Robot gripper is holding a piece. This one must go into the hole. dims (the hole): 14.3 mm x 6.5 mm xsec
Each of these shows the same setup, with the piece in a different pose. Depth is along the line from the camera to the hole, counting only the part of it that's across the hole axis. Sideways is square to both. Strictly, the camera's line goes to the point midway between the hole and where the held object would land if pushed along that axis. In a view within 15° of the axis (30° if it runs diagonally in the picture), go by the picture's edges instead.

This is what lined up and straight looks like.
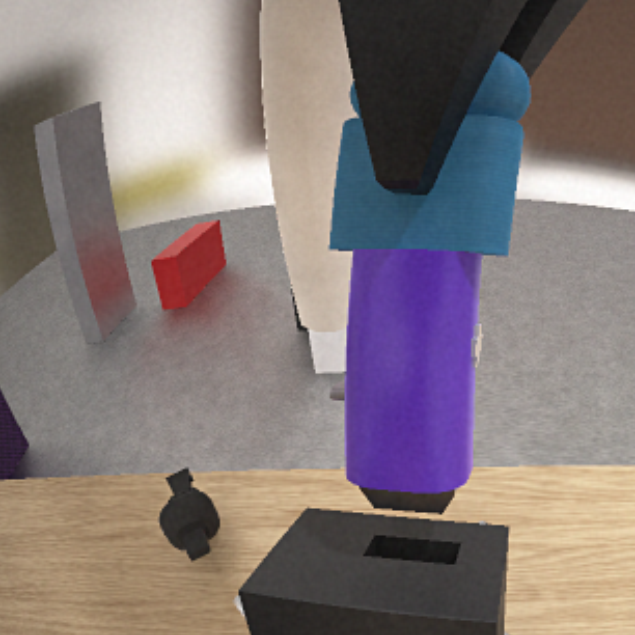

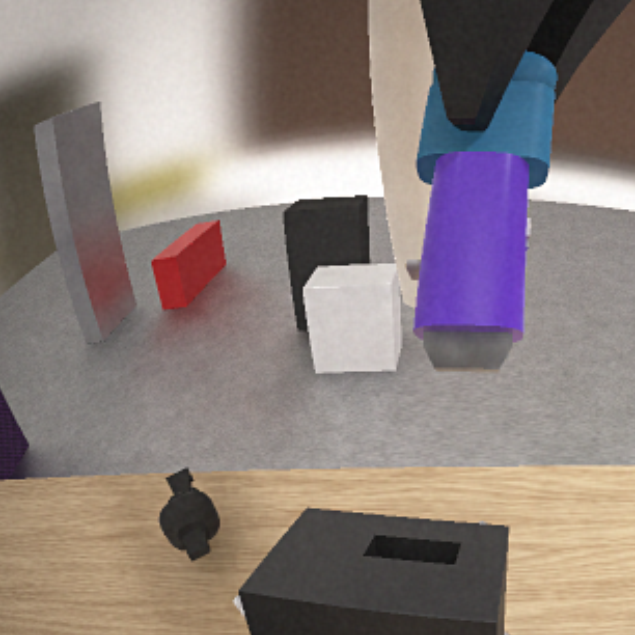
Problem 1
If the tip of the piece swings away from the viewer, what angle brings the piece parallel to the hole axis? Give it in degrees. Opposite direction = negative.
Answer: 18
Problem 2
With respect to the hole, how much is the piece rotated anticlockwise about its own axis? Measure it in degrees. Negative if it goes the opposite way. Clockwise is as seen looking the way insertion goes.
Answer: 5
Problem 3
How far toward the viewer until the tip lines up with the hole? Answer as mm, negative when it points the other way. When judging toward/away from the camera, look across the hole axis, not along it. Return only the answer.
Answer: 13.3
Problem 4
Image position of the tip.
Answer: x=467, y=370
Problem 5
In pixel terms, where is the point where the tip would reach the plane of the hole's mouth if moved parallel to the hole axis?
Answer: x=461, y=510

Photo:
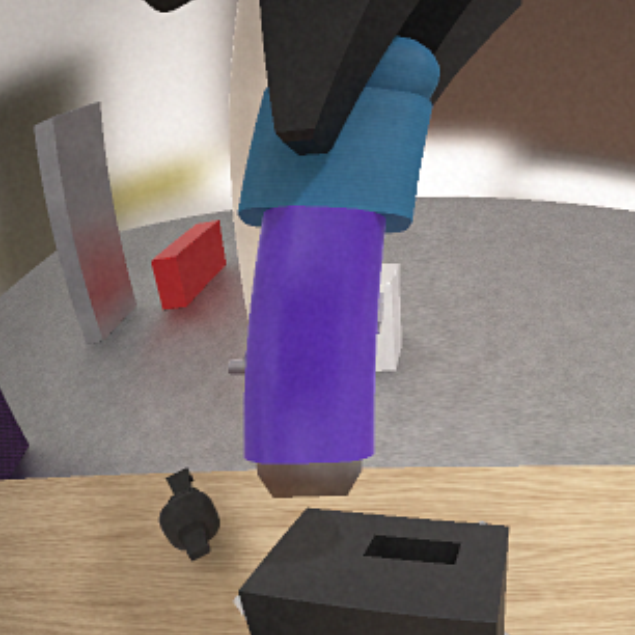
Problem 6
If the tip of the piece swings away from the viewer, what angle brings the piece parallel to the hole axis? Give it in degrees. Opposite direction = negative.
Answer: 8
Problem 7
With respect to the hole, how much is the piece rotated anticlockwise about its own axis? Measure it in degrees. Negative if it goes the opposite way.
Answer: 23
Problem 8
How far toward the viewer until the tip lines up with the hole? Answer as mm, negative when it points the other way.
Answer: -3.0
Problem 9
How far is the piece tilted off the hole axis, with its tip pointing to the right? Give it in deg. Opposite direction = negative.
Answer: -3
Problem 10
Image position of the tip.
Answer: x=310, y=492
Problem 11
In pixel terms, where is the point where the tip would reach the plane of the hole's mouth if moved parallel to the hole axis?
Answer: x=320, y=567

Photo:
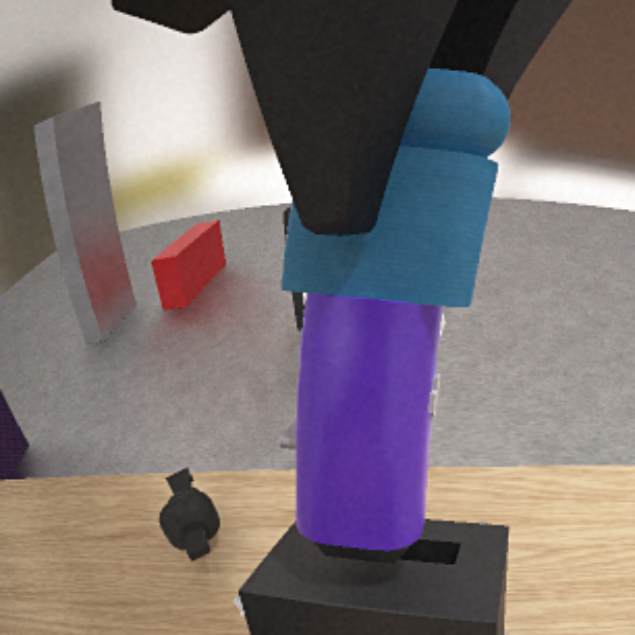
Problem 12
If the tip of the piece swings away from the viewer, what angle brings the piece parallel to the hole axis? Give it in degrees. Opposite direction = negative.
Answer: -3
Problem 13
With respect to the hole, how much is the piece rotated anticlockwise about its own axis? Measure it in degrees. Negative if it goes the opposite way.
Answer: 6
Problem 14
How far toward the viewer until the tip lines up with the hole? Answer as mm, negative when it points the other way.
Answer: -3.8
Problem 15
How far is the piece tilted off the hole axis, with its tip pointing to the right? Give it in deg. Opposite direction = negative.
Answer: -4
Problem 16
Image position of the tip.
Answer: x=362, y=551
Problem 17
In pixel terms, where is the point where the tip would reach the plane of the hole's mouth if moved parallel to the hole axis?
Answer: x=364, y=565

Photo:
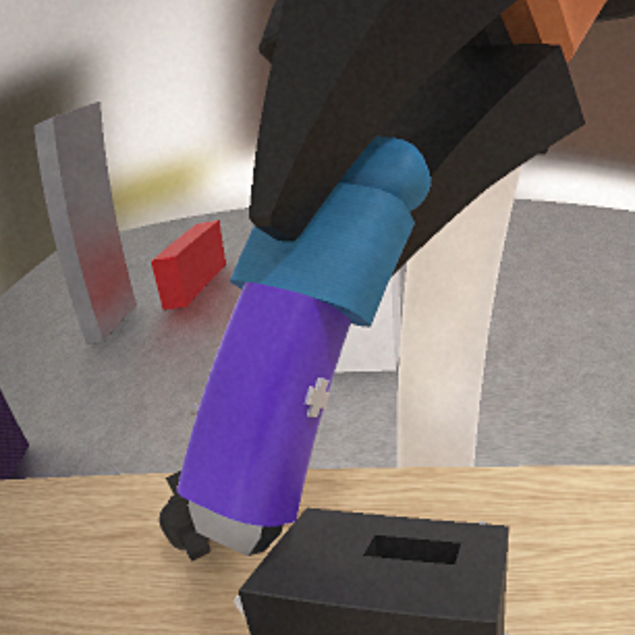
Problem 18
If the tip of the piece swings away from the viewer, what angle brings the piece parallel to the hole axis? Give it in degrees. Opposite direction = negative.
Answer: 14
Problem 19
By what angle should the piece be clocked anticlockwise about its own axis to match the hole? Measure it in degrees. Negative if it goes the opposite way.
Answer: 6
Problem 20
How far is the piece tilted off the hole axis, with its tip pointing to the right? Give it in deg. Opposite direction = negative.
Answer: -21
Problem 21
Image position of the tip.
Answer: x=229, y=542
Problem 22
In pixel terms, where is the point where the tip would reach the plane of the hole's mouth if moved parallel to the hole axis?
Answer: x=234, y=563
